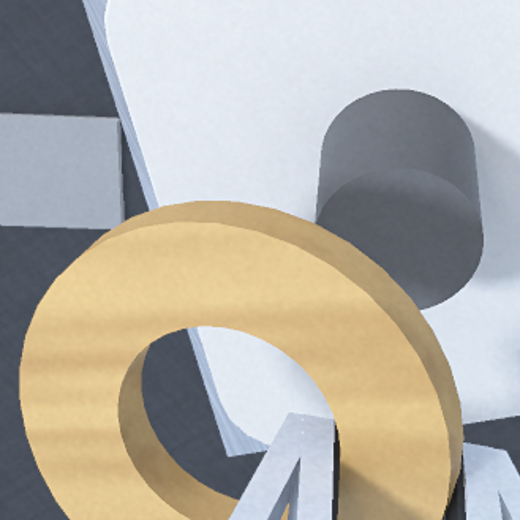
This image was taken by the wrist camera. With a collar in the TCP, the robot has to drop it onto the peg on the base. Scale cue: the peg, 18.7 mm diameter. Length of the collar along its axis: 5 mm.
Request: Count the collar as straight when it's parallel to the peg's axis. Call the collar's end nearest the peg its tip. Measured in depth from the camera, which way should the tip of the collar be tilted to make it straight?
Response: Toward the camera
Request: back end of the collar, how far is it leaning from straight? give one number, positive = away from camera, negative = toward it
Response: -5.7°
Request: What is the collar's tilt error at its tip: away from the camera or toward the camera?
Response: The tip is off by 5.7° away from the camera.
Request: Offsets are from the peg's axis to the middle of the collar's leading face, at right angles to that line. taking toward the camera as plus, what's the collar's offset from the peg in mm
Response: -7.2 mm
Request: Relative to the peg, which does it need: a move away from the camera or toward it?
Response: toward
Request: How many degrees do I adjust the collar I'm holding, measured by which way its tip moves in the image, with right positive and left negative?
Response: -16.3°
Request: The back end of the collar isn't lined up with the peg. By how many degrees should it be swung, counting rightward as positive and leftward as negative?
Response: +16.3°
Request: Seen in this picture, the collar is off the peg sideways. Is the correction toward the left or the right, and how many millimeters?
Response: Toward the right, 14.6 mm
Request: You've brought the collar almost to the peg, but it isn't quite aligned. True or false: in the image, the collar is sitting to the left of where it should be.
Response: True
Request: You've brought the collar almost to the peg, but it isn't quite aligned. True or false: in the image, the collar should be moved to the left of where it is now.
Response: False
